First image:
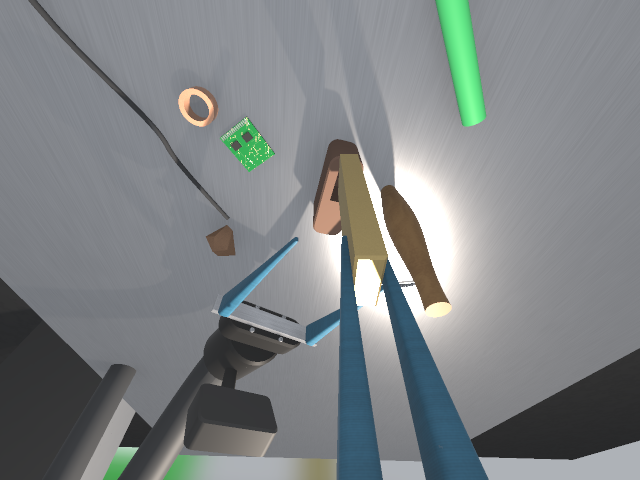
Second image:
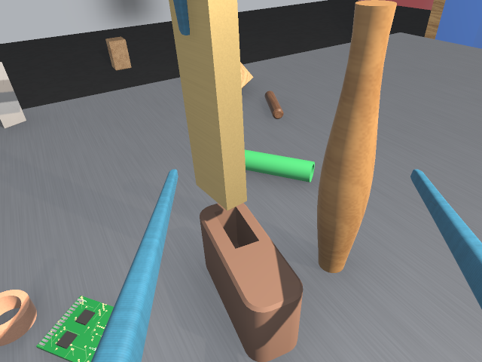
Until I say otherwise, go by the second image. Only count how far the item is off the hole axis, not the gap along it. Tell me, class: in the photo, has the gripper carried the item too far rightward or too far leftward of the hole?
It has carried it too far leftward.

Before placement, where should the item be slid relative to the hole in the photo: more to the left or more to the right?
It should be slid more to the right.

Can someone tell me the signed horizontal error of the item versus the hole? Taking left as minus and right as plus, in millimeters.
-7 mm

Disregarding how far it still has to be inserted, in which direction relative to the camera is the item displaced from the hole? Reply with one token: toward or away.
away

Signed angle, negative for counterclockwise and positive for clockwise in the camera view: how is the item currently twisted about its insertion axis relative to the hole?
-13°
